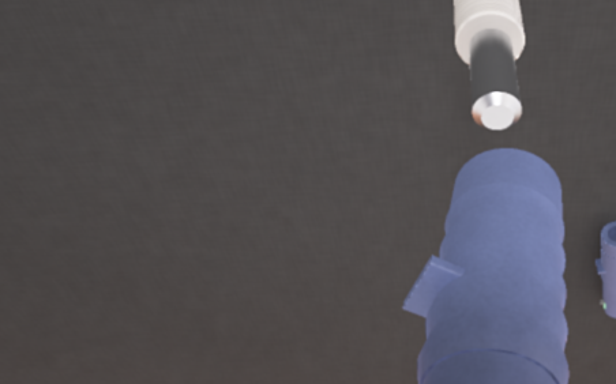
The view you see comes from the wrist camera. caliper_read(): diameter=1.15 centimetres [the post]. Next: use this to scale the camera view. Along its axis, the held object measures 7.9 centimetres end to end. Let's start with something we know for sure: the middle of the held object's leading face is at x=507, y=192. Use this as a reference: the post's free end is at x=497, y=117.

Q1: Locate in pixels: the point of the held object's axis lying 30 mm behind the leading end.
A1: x=497, y=313
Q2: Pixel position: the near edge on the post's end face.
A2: x=496, y=104
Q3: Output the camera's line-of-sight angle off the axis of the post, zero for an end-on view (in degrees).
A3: 40.4°
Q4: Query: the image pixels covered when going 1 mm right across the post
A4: 4.3
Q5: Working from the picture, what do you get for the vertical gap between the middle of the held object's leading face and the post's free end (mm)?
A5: 34.3 mm
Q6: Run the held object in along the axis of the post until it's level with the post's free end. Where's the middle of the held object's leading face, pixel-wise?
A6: x=496, y=79
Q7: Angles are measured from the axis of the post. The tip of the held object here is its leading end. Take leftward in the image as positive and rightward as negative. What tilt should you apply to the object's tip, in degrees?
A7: 6.3°
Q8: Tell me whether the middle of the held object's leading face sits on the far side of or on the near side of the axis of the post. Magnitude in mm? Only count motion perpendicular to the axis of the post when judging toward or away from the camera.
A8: near side, 11.0 mm
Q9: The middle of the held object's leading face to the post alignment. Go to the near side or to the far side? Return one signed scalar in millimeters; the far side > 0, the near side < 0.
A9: 11.0
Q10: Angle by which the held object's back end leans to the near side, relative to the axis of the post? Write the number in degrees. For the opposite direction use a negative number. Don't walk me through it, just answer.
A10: 11.1
